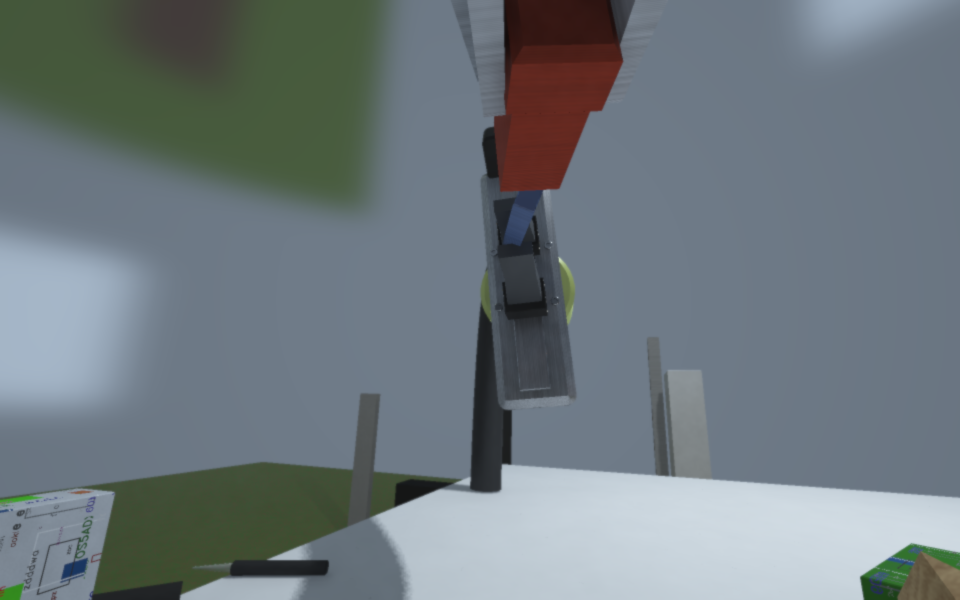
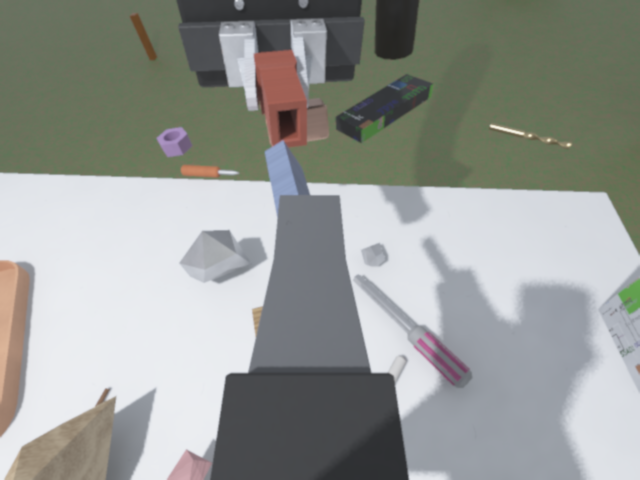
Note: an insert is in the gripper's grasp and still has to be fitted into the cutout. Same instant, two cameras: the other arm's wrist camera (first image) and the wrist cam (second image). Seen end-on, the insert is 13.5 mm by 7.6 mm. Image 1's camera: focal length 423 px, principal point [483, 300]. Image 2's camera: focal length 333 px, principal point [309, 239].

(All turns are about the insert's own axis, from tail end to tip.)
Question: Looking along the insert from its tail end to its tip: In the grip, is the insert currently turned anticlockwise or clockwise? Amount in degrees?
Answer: 26.6 deg anticlockwise

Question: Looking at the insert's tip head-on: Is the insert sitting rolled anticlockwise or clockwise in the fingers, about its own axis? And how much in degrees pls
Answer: 26.6 deg clockwise

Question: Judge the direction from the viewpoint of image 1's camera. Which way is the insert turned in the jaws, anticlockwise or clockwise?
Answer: Clockwise
